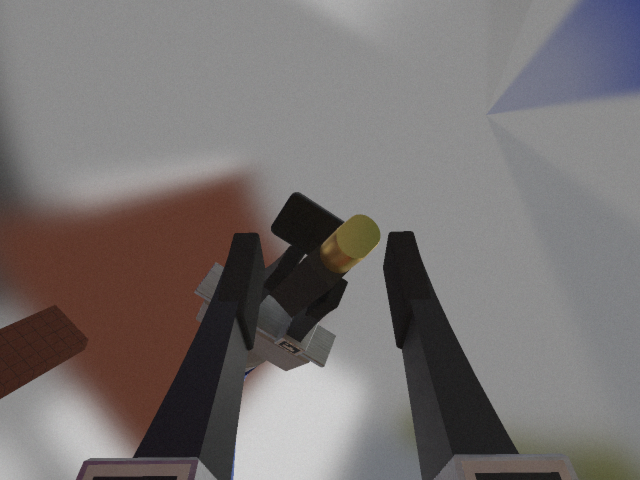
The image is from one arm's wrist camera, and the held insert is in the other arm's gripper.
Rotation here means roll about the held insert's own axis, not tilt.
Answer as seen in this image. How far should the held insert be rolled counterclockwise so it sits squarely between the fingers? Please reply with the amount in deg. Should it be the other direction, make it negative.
18
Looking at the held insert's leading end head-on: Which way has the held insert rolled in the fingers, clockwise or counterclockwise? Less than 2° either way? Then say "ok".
Clockwise
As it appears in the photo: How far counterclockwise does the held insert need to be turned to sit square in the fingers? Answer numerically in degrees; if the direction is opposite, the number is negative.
18
